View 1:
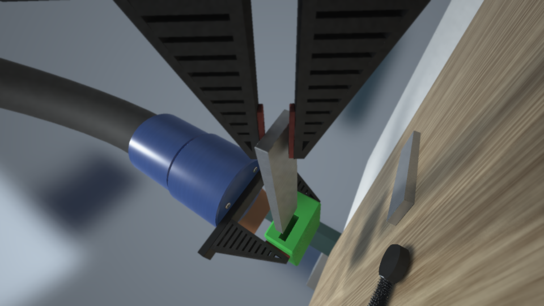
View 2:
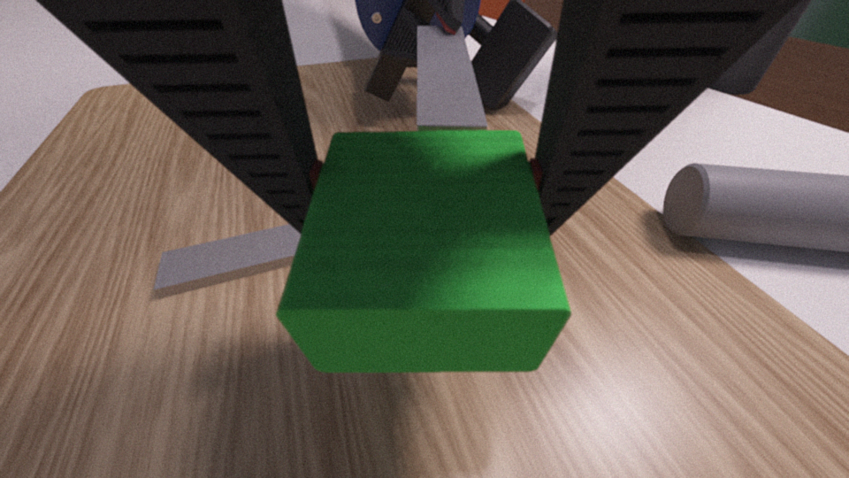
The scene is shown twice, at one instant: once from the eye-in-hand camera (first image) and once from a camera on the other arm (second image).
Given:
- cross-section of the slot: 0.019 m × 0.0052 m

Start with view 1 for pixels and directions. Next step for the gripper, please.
Tilt the gripped tile's rear end 3.1 degrees left, pivoting on its tip. Roll it 2.3 degrees clockwise, as seen from its rear end. Then slide it straight in.
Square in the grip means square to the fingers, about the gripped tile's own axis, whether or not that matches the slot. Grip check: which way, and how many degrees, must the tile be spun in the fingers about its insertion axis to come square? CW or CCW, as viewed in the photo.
CCW 29.7°
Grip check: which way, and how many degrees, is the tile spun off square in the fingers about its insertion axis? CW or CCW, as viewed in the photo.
CW 29.7°
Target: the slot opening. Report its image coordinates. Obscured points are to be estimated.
(289, 227)
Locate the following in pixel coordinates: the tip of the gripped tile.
(286, 218)
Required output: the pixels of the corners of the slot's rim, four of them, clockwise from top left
(292, 213), (299, 217), (285, 241), (278, 237)
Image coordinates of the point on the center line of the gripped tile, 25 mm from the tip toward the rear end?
(284, 201)
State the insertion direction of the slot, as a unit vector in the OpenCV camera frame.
[0.14, 0.58, 0.81]
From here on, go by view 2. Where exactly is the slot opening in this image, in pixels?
(454, 173)
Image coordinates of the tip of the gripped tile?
(451, 133)
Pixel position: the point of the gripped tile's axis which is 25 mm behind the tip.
(446, 92)
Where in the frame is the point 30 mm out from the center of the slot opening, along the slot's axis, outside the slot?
(450, 107)
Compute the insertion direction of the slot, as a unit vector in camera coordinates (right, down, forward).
[0.00, 0.77, -0.64]
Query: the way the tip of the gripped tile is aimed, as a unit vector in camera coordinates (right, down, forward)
[0.02, 0.74, -0.67]
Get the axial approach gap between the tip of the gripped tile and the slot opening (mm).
16
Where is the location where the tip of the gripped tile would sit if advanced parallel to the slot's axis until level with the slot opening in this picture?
(454, 173)
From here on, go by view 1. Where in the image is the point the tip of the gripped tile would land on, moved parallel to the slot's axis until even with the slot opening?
(289, 227)
